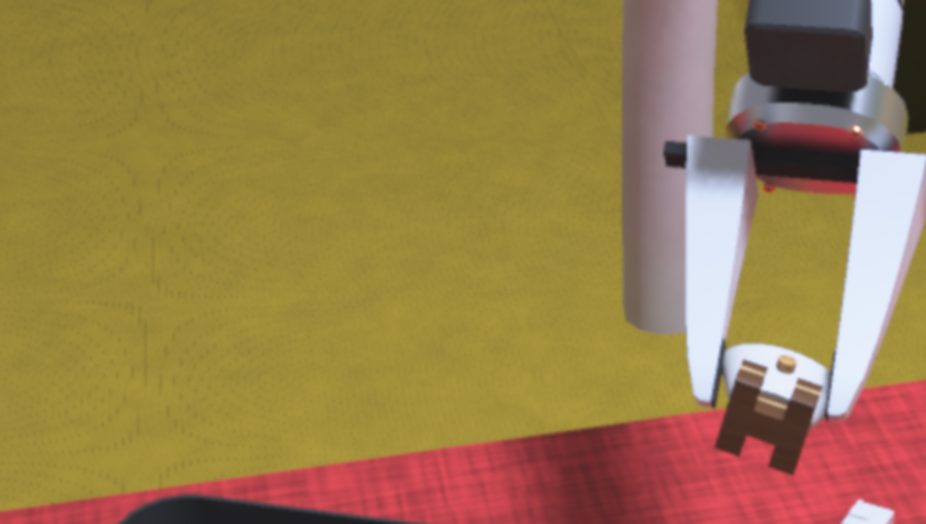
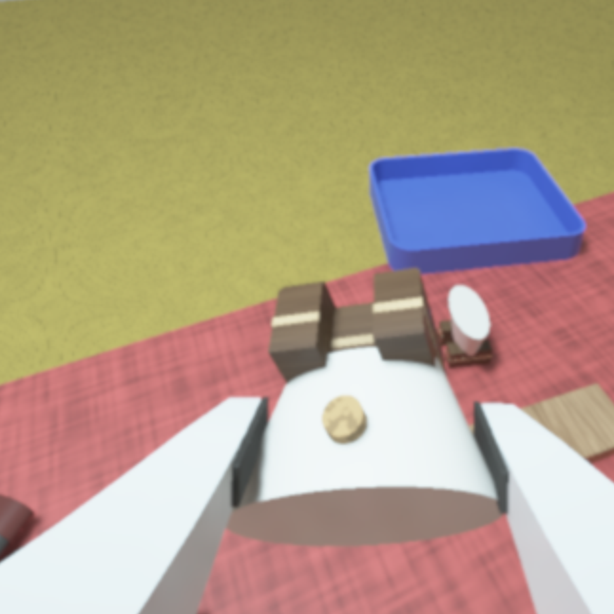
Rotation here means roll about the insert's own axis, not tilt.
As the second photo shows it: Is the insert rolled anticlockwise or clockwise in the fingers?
anticlockwise

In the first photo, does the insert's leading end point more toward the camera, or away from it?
toward

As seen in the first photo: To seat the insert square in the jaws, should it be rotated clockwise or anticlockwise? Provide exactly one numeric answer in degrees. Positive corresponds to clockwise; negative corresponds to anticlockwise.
-14

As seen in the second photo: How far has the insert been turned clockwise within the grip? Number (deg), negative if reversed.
-14

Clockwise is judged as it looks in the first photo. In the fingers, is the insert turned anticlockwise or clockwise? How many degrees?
clockwise, 14 degrees
